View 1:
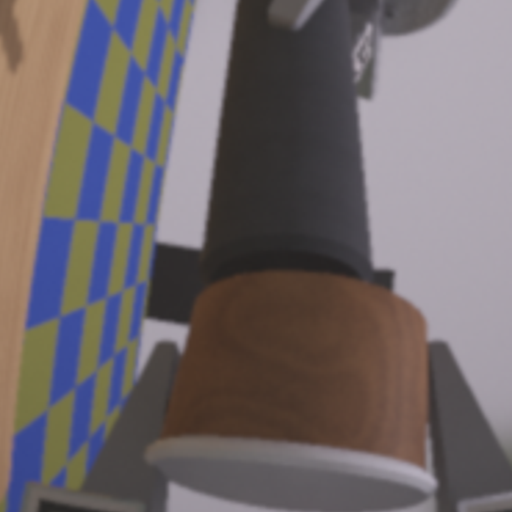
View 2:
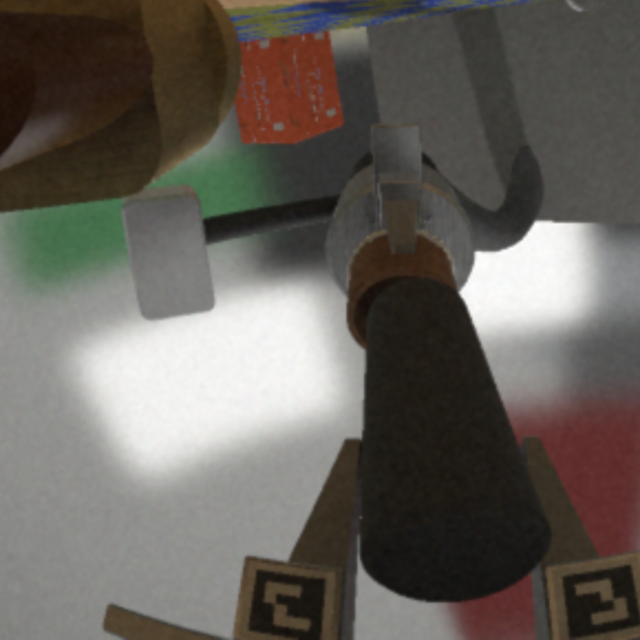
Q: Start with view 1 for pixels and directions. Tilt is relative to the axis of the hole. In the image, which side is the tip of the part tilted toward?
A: Right
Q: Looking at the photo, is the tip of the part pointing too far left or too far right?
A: It's pointing too far right.
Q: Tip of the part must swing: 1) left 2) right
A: 1
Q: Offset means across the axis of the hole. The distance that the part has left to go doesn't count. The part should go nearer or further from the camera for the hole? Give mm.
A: Nearer, 4.4 mm.
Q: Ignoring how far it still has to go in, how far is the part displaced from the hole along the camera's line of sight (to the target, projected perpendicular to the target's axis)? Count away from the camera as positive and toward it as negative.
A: +4.4 mm
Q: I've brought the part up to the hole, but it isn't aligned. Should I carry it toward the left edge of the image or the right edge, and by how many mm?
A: The right edge, 4.9 mm
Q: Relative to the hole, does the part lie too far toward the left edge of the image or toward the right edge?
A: It lies too far toward the left edge.
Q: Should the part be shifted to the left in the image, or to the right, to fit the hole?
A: It should be shifted to the right.
